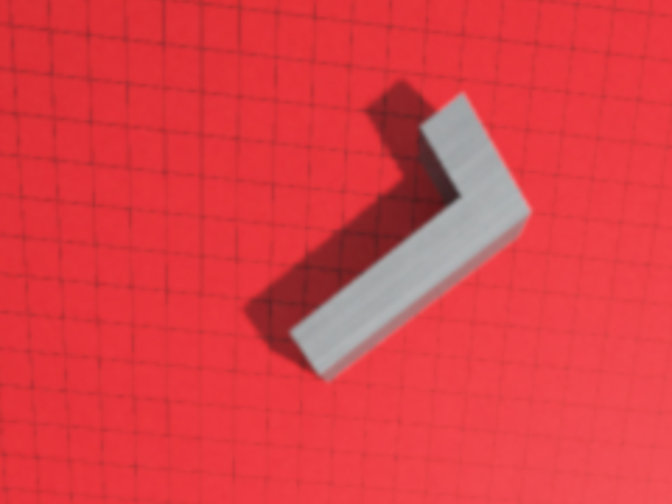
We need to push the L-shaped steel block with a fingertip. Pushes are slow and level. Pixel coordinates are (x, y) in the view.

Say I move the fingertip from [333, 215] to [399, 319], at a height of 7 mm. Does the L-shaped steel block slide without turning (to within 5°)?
No
